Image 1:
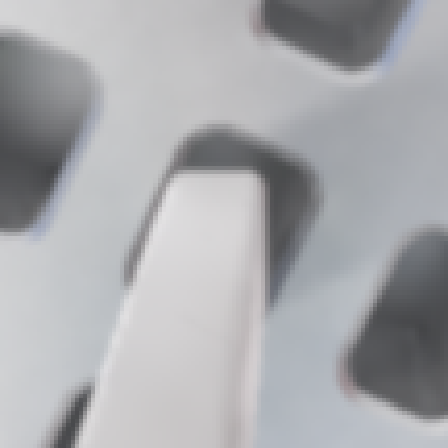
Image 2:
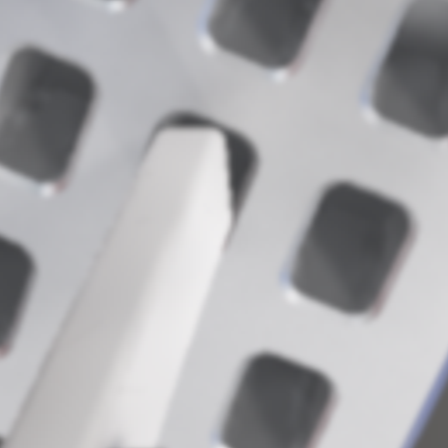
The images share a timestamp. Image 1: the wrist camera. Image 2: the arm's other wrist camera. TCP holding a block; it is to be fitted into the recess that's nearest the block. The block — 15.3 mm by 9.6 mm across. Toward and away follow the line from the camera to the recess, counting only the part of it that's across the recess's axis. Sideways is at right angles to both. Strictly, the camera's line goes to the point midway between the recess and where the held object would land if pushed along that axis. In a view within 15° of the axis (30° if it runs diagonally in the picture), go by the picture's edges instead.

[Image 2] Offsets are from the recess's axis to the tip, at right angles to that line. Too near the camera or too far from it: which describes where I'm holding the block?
Too near the camera.
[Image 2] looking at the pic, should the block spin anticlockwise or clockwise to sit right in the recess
clockwise
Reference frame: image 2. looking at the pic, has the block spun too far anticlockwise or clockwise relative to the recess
anticlockwise
